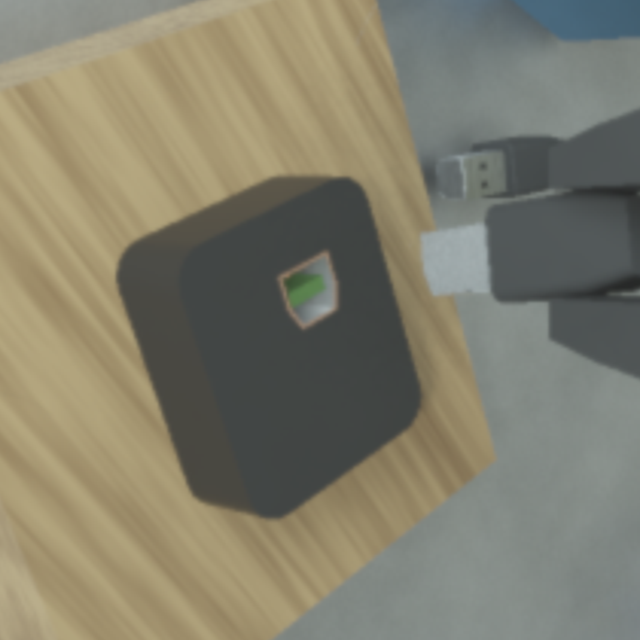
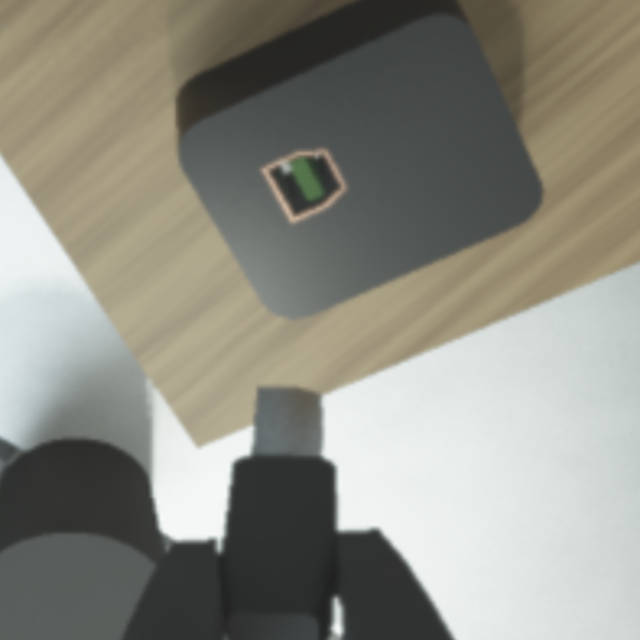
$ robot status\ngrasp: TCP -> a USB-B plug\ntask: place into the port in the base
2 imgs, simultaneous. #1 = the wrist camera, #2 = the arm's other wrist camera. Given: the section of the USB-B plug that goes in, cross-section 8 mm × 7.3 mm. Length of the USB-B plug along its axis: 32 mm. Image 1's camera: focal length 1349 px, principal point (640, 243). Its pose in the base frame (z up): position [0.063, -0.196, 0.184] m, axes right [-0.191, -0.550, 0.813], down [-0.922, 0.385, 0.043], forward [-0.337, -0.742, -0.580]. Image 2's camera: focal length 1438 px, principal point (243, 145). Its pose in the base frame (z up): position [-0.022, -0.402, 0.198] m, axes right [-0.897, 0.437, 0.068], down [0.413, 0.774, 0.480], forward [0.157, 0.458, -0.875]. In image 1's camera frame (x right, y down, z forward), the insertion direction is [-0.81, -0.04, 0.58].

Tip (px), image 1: (446, 264)
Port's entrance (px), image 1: (311, 291)
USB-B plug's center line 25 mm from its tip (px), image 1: (605, 241)
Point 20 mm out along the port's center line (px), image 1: (413, 301)
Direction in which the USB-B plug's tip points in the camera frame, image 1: [-0.78, 0.11, 0.62]
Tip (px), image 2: (291, 411)
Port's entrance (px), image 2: (306, 182)
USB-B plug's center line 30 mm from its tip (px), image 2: (275, 629)
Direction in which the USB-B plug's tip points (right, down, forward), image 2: [0.08, -0.53, 0.84]
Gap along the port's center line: 35 mm
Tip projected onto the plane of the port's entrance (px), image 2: (266, 245)
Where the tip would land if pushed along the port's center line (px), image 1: (259, 251)
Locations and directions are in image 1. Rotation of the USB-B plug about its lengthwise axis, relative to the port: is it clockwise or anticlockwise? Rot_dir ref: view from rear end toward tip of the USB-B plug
Clockwise
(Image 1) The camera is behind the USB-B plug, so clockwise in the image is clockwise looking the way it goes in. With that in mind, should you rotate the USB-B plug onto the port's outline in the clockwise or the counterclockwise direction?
Rotate it in the counterclockwise direction.
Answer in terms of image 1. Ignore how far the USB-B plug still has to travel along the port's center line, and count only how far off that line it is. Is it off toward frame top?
Yes
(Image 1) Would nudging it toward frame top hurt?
Yes
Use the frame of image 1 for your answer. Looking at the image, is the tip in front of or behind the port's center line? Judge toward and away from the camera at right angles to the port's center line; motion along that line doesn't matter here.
In front
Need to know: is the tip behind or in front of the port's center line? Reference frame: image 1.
In front
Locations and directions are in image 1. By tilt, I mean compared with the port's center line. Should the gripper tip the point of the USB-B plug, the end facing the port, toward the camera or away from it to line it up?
Toward the camera
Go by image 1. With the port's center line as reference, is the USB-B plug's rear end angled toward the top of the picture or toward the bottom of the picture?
Up
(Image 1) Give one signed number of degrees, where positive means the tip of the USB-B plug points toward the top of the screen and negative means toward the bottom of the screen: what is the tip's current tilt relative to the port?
-8
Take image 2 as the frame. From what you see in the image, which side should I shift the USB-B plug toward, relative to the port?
The right
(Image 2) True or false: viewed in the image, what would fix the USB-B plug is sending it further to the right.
True
